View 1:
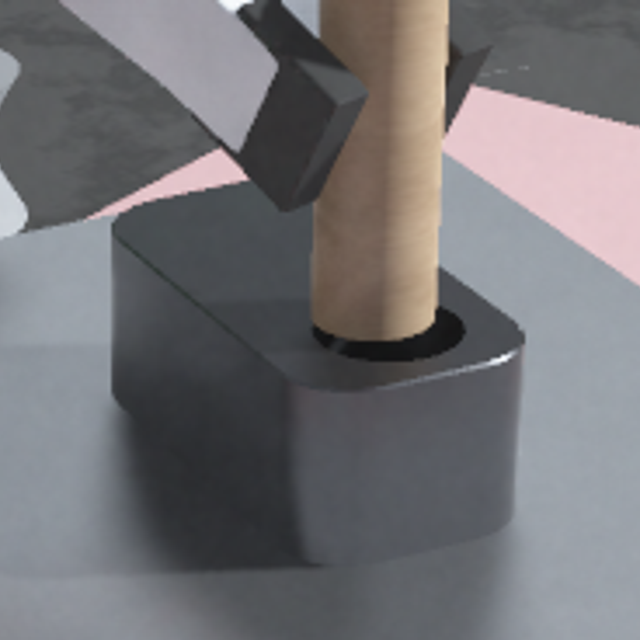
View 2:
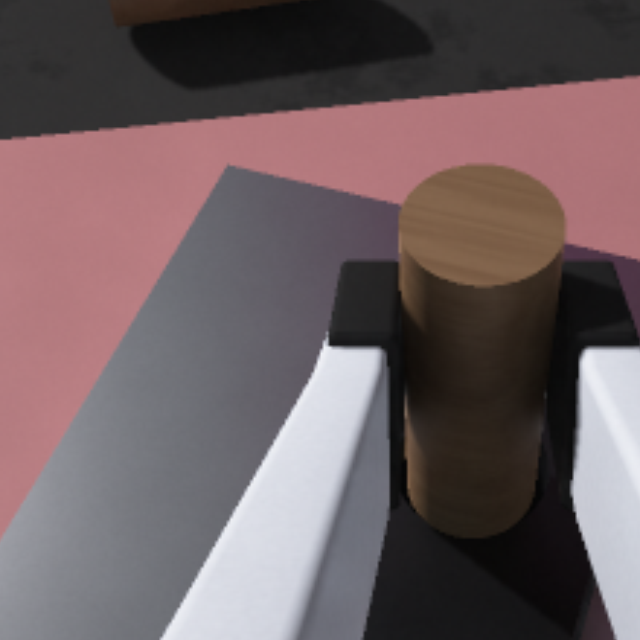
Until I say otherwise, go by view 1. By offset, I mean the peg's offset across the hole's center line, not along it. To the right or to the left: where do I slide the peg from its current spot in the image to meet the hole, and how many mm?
To the right, 2.4 mm

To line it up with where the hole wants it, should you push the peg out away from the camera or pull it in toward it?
Pull in

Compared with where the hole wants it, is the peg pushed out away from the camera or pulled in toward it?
Pushed out

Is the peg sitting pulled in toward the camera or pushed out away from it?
Pushed out away from the camera, 2.4 mm.
